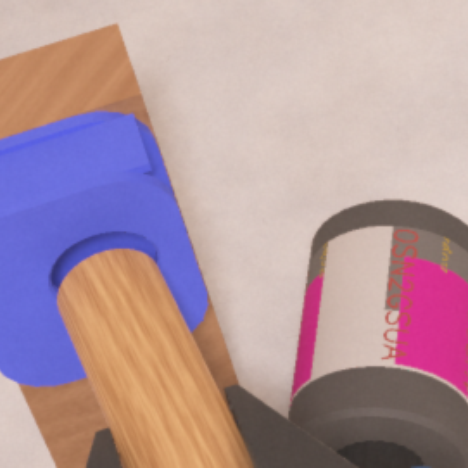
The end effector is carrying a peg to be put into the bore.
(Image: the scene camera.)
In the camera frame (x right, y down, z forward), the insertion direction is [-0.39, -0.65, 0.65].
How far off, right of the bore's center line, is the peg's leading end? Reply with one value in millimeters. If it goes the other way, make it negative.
-0.6
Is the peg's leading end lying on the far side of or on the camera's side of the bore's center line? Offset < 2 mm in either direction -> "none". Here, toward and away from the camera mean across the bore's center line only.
camera's side
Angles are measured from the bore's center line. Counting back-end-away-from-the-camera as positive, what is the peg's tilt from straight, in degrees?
-6 degrees
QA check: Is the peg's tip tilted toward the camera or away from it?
The tip is tilted 6° away from the camera.
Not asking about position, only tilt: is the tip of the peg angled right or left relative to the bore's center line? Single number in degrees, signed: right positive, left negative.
-5
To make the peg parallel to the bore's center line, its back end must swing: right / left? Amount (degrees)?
left, 5 degrees
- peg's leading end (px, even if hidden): [107, 285]
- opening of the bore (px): [105, 271]
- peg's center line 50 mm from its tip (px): [162, 405]
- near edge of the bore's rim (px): [95, 237]
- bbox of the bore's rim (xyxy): [51, 234, 158, 307]
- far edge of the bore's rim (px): [115, 304]
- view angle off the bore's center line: 48 degrees
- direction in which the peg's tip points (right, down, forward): [-0.47, -0.55, 0.69]
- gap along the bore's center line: 11.7 mm
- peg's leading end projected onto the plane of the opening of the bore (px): [98, 255]
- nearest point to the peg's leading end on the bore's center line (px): [114, 301]
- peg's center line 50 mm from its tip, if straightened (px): [148, 424]
